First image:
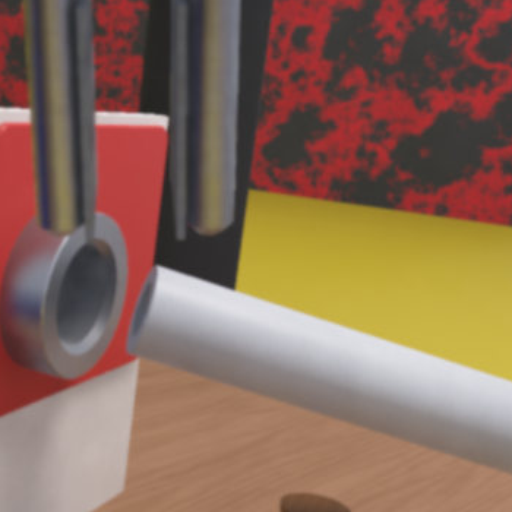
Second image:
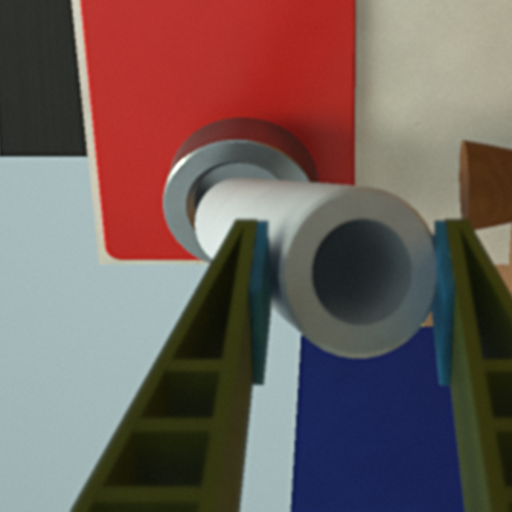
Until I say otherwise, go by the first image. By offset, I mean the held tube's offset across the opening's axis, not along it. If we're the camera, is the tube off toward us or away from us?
away from us
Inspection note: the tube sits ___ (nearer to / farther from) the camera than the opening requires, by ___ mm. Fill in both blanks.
Farther from, 4.6 mm
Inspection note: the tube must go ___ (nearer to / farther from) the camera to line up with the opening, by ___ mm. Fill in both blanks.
Nearer to, 4.6 mm
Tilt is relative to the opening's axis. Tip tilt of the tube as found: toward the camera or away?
As found, the tip is tilted 34° toward the camera.
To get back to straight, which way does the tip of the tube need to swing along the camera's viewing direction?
Away from the camera
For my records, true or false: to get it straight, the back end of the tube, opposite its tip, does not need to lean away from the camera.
True
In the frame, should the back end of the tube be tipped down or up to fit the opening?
up
